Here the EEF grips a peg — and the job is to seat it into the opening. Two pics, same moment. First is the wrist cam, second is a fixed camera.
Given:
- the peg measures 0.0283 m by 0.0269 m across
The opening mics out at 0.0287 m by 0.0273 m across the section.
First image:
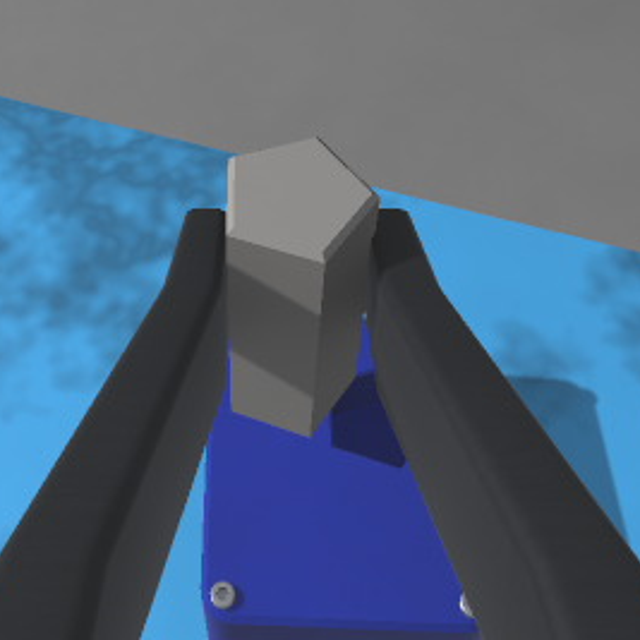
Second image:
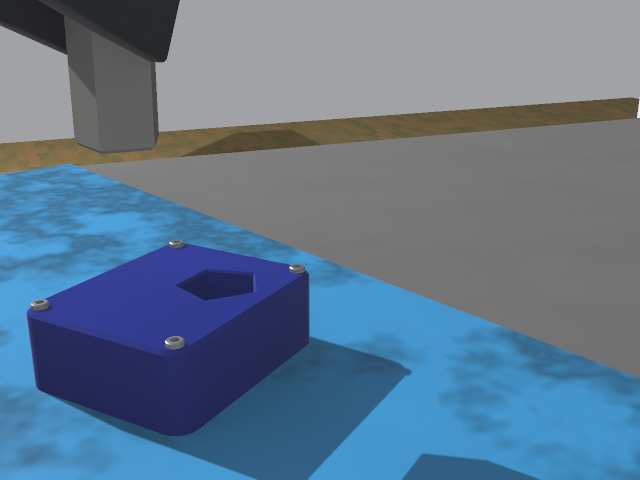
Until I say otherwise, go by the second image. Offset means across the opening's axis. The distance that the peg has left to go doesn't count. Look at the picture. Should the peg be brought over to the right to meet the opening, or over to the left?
right
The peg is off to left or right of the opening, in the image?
Left
